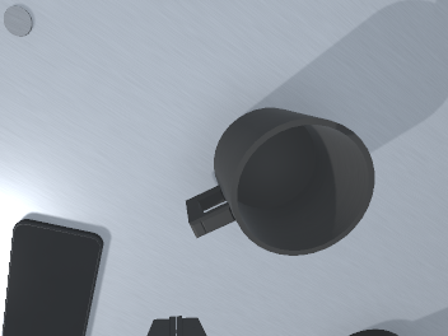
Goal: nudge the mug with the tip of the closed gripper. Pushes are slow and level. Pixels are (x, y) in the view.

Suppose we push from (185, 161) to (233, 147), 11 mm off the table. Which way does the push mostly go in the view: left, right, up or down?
right

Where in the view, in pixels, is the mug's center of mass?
(270, 175)

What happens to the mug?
It slides, and turns clockwise by about 15° (seen from above).
